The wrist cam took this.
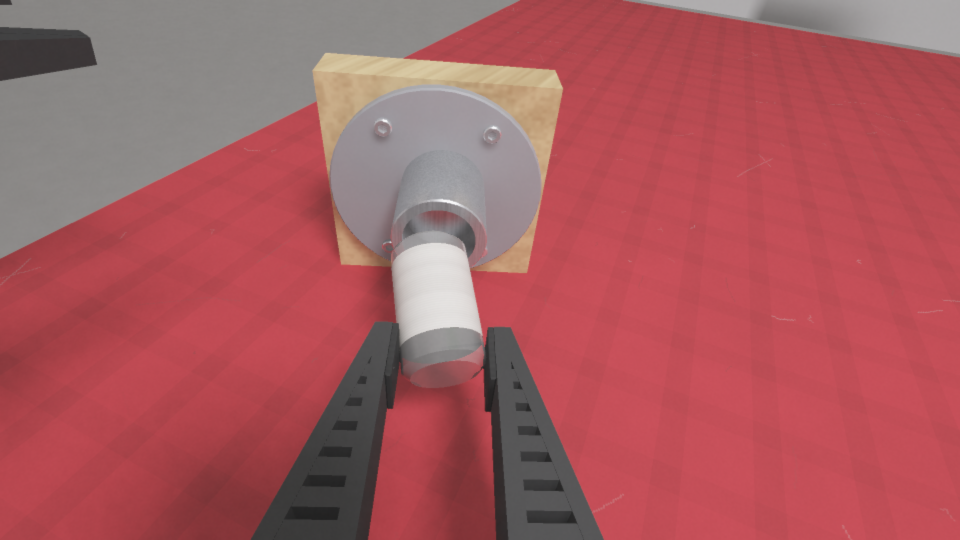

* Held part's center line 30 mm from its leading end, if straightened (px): (420, 325)
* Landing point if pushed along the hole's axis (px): (429, 233)
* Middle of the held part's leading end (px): (427, 249)
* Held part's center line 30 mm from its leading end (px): (441, 343)
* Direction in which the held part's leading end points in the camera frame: [-0.17, -0.83, 0.53]

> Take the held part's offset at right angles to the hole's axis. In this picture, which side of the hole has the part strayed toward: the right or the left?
It has strayed toward the left.

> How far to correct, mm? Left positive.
-3.1 mm

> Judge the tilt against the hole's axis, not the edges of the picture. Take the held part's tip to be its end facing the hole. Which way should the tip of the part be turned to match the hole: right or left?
Right

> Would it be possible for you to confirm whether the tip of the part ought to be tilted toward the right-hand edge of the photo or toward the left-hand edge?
It ought to be tilted toward the right-hand edge.
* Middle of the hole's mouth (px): (438, 241)
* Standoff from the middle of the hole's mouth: 7.6 mm
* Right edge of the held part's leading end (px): (457, 247)

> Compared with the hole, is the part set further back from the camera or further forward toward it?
Further forward

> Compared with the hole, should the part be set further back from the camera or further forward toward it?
Further back

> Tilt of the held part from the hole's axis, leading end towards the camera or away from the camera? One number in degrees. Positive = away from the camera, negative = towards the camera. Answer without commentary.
-15

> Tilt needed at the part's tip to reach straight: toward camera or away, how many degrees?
Away, 15°
